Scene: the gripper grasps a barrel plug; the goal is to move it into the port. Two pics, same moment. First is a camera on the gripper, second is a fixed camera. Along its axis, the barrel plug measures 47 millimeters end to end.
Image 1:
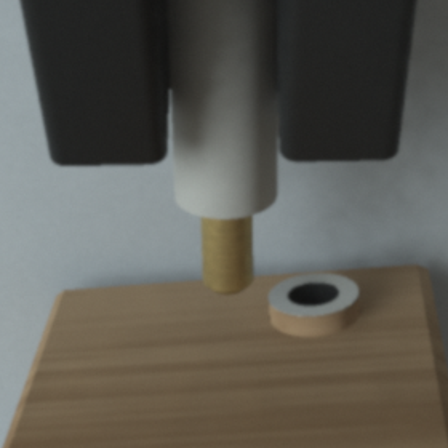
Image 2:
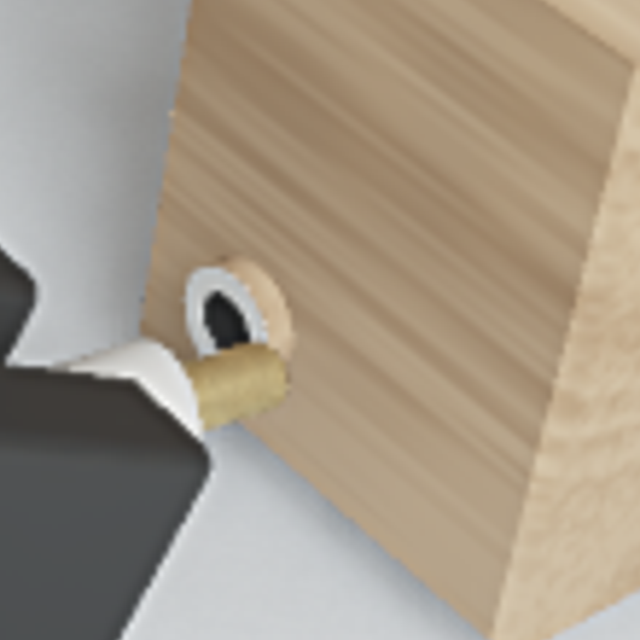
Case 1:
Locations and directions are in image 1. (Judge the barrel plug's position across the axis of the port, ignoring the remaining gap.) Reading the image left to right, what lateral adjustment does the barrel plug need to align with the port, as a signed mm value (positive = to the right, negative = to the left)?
+9 mm

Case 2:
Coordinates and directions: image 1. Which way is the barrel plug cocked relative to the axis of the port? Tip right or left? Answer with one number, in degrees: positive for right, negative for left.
-4.8

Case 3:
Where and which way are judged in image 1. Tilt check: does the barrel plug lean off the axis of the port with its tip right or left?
left

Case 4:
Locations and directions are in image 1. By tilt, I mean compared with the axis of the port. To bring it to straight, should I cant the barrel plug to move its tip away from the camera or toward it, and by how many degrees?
Tip toward the camera, 3.5°

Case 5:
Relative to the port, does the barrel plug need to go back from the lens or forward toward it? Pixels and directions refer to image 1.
Back from the lens, 3 mm.

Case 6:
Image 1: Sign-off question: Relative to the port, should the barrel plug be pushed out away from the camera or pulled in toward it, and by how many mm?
Out away from the camera, 3 mm
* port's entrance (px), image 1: (313, 294)
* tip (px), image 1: (228, 285)
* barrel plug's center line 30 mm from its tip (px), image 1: (221, 19)
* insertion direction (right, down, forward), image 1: [0.11, 0.88, 0.46]
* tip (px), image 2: (273, 372)
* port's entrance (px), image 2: (226, 326)
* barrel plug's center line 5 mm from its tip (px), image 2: (221, 388)
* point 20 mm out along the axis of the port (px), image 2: (30, 412)
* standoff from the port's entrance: 4 mm
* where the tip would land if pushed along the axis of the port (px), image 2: (307, 357)
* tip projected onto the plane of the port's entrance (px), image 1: (231, 314)
